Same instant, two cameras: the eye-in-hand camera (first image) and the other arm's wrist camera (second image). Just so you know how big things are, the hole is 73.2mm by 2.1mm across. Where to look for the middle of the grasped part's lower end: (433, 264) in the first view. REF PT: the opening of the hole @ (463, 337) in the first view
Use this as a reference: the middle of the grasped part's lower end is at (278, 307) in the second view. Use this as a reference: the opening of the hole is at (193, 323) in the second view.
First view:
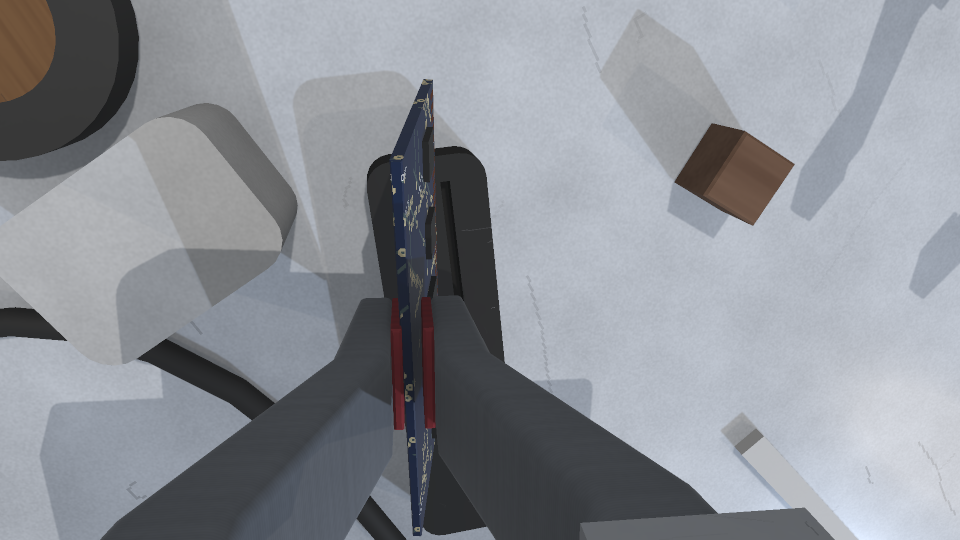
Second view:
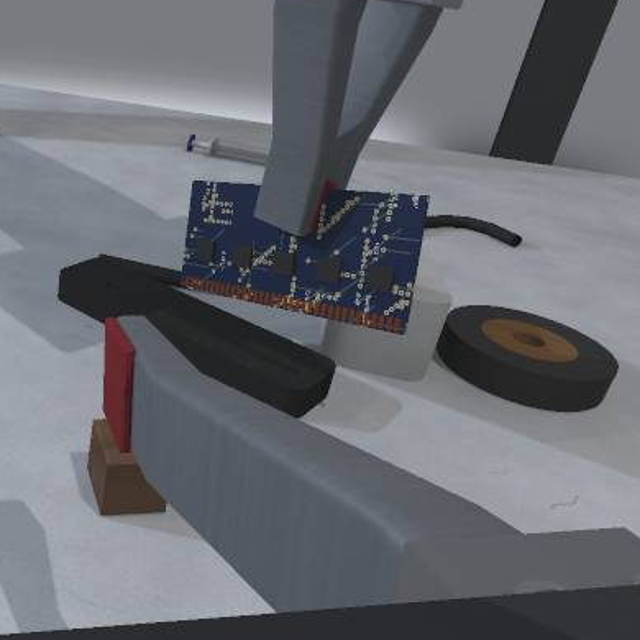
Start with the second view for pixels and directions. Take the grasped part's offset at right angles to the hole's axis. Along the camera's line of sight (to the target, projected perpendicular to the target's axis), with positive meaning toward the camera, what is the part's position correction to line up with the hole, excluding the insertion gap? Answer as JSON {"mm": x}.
{"mm": -5.9}
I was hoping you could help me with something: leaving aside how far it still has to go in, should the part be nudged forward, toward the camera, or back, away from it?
back
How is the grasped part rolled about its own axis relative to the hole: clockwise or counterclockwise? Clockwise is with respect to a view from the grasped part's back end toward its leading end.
Clockwise
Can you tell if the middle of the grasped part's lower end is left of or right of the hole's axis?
Right
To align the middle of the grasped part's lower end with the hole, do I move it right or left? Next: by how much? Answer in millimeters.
23.5 mm left
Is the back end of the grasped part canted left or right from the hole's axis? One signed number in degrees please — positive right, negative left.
-4.5
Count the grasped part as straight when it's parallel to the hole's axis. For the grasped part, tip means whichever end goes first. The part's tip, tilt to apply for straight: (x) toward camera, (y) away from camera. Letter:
y
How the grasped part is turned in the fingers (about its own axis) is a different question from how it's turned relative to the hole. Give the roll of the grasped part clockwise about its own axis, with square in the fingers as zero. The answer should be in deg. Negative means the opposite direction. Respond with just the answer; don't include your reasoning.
-1.1
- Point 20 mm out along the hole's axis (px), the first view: (477, 378)
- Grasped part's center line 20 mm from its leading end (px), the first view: (420, 325)
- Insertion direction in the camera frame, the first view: [-0.16, -0.33, 0.93]
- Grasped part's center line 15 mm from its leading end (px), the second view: (285, 256)
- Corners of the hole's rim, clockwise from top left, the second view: (107, 284), (111, 283), (296, 371), (293, 373)
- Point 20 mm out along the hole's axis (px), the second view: (203, 266)
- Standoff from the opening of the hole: 14.1 mm
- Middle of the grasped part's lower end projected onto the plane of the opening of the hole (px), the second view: (267, 349)
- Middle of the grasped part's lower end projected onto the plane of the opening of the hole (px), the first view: (427, 243)
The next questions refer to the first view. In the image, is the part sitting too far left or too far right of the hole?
Left
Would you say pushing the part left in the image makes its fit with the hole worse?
Yes
